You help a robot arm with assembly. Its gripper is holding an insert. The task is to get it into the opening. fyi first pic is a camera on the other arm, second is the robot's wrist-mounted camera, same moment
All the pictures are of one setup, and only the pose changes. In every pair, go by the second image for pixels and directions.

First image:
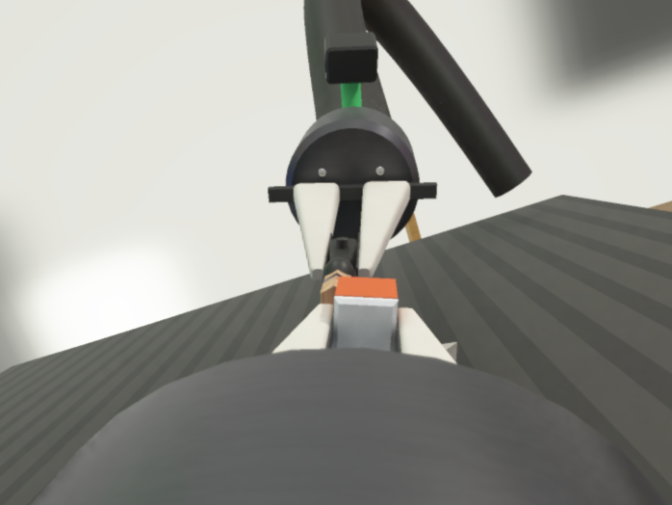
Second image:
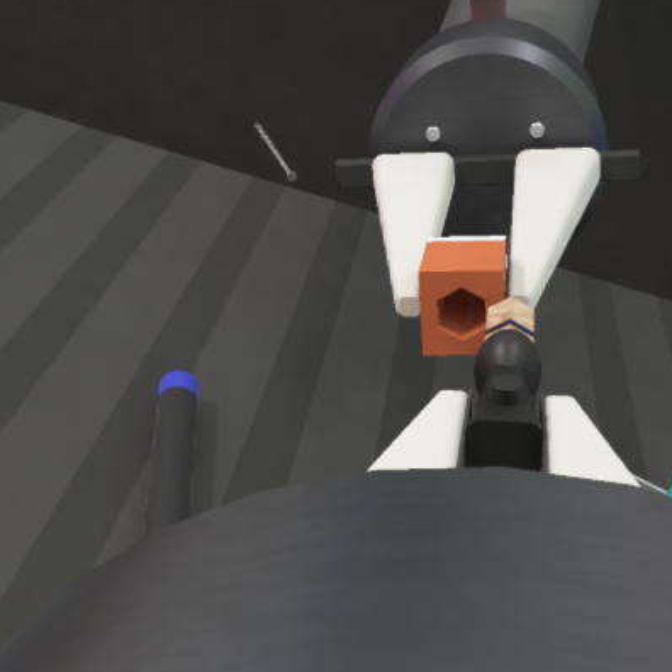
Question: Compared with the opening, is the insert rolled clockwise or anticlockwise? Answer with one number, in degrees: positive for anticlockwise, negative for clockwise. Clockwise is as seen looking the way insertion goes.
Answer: -3
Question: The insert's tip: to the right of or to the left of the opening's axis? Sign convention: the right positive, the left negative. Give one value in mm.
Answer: 10.8
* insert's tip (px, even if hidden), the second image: [510, 319]
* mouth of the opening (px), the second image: [462, 313]
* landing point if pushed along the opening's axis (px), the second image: [510, 312]
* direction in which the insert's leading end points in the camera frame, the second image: [0.11, -0.49, 0.87]

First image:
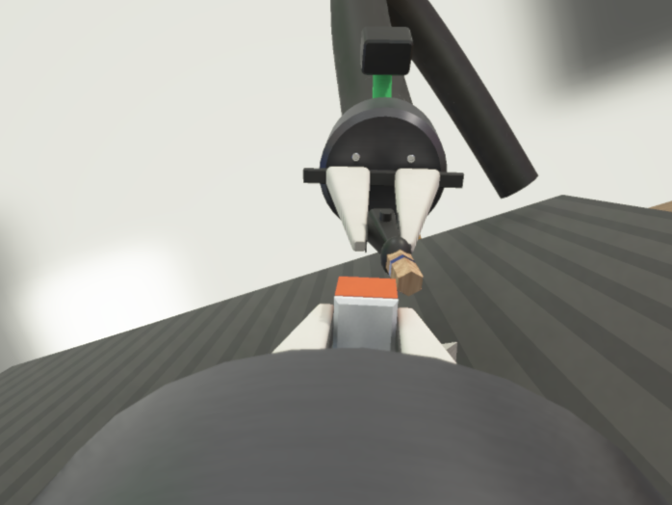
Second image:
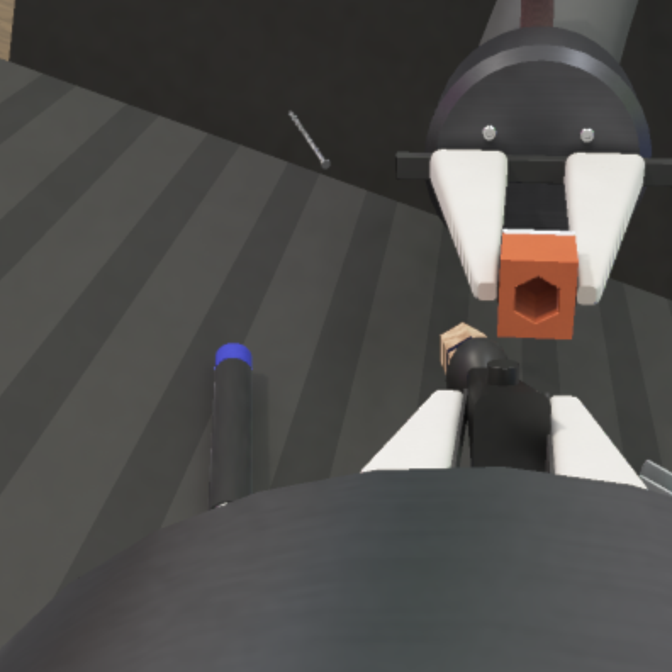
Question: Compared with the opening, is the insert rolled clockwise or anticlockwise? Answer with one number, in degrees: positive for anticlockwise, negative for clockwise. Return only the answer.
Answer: 0
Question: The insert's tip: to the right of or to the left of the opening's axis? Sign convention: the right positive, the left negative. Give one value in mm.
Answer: -16.6
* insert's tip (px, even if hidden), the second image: [462, 346]
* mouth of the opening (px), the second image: [536, 300]
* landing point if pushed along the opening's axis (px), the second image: [469, 297]
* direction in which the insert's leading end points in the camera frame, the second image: [-0.08, -0.33, 0.94]
